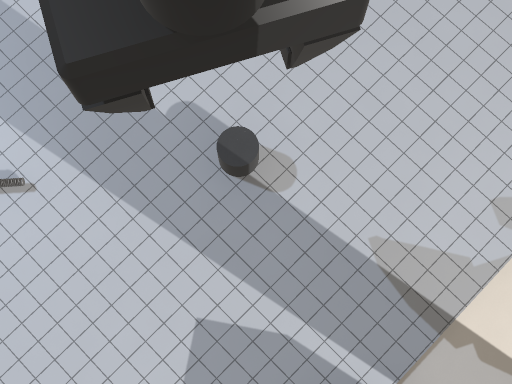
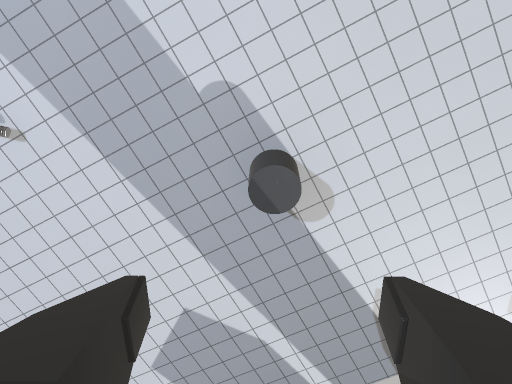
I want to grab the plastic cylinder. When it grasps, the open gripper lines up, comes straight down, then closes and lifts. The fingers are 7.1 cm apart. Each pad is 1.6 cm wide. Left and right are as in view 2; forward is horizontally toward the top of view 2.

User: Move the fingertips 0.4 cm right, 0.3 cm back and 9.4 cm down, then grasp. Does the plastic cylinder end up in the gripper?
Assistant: No.

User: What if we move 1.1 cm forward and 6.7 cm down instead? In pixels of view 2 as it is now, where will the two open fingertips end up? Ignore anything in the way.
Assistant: [182, 179] and [346, 179]

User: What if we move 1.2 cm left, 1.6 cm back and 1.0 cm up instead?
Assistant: [107, 361] and [343, 362]

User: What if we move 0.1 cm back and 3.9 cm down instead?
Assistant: [172, 235] and [355, 235]

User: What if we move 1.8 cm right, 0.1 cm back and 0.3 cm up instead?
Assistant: [205, 306] and [442, 307]
